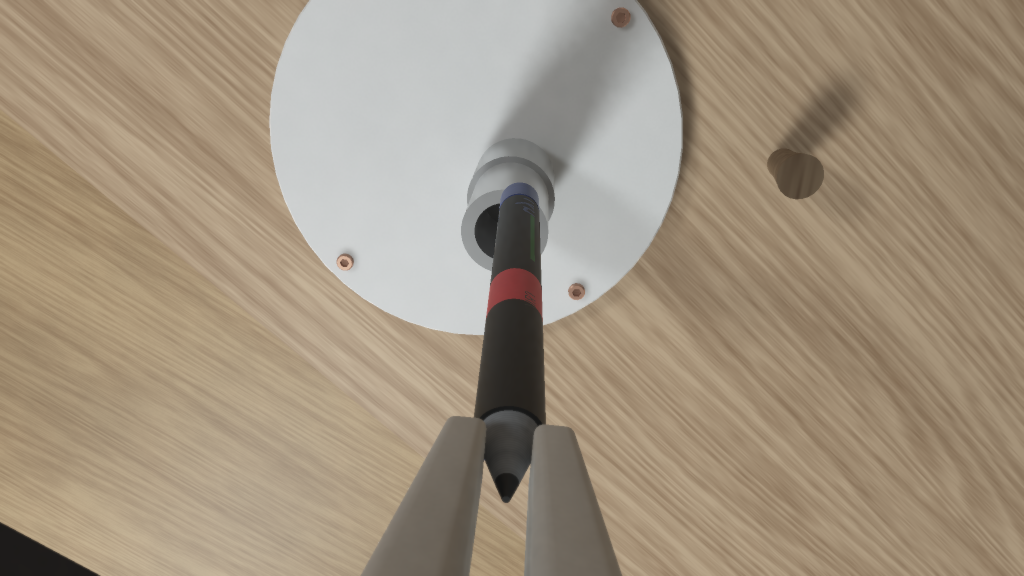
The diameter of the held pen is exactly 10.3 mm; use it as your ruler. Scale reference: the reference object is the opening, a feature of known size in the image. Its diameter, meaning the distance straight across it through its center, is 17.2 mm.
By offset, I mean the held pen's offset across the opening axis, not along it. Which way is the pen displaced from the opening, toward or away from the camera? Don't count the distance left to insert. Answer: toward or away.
toward
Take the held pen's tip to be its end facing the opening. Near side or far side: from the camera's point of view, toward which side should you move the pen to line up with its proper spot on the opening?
Far side
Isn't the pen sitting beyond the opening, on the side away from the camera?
No
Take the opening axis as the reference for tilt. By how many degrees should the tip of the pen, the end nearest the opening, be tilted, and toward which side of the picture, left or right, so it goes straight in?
2° to the right
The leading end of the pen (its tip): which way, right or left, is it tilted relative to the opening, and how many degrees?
Left, 2°
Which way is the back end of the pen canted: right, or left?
It's canted right.
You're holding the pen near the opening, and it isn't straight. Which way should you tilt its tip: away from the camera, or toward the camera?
away
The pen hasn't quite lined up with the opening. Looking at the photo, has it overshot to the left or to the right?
It has overshot to the right.
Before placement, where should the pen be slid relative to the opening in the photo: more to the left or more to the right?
It should be slid more to the left.
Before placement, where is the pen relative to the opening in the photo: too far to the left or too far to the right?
It's too far to the right.
